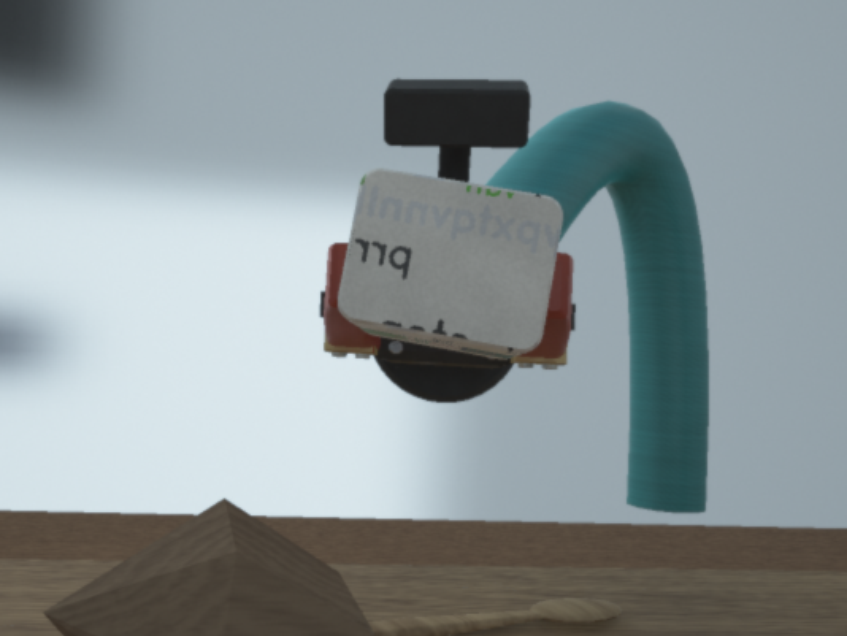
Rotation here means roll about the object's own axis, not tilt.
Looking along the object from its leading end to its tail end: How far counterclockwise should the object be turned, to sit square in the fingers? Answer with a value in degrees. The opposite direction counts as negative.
7
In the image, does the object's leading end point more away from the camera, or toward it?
toward
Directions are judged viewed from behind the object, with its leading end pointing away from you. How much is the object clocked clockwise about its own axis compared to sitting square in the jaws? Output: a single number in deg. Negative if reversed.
-7
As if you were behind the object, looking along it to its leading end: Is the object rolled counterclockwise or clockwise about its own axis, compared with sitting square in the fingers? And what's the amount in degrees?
counterclockwise, 7°
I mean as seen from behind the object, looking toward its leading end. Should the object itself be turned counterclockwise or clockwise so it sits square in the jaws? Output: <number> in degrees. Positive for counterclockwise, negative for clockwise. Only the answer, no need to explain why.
-7
